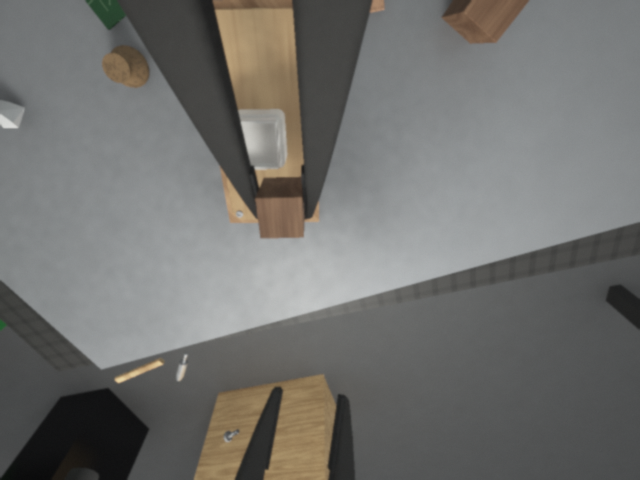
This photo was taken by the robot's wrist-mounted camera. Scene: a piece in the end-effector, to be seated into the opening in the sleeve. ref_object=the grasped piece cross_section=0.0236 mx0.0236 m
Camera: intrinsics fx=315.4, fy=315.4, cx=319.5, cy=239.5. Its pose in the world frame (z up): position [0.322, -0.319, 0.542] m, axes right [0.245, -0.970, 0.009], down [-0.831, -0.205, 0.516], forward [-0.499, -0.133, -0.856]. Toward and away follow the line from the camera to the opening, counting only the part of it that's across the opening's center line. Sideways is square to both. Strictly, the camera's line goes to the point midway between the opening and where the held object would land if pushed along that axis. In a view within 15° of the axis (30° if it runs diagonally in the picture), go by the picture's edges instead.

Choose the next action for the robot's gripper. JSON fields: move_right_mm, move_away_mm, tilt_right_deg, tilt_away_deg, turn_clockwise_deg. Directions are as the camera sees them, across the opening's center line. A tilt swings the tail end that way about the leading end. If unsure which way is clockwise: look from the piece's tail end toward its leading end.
{"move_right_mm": -26.9, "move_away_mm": -18.5, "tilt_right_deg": 0, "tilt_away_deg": 2, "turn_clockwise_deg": 0}

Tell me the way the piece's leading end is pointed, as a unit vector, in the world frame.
[-0.03, 0.01, -1.00]

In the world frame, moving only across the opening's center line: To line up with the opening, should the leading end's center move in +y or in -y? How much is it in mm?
23 mm +y

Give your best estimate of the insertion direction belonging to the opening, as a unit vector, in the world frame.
[0.00, 0.00, -1.00]

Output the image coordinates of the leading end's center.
[285, 195]

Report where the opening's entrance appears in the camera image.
[254, 146]

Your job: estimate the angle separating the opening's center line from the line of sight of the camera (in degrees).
18

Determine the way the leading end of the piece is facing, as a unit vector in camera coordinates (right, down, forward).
[-0.02, -0.50, 0.87]

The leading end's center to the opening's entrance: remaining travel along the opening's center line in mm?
8 mm

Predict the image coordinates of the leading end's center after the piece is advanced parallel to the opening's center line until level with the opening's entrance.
[286, 190]

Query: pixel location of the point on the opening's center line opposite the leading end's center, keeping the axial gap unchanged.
[252, 149]
